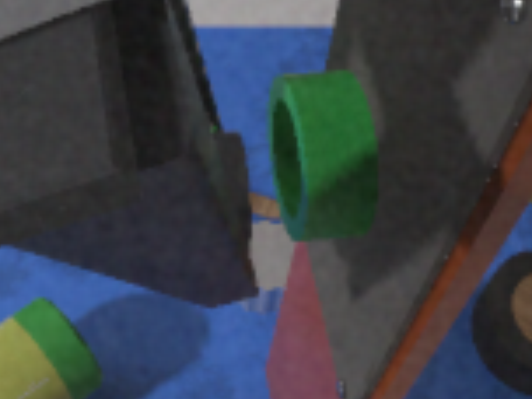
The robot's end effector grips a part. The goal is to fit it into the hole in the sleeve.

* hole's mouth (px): [286, 158]
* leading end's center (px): [241, 194]
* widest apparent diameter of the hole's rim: 121 px
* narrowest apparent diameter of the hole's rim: 25 px
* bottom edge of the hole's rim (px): [292, 218]
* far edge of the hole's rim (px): [274, 160]

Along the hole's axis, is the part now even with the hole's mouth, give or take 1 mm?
no
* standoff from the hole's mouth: 10.7 mm
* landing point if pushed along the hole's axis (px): [301, 188]

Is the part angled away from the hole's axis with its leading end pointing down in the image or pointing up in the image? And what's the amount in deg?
down, 3°

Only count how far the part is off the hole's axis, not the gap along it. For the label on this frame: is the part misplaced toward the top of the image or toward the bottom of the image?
Bottom

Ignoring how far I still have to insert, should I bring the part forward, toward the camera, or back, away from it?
I should bring it back.

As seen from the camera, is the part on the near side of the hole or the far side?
near

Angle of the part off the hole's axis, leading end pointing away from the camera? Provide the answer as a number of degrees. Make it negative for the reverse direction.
-2
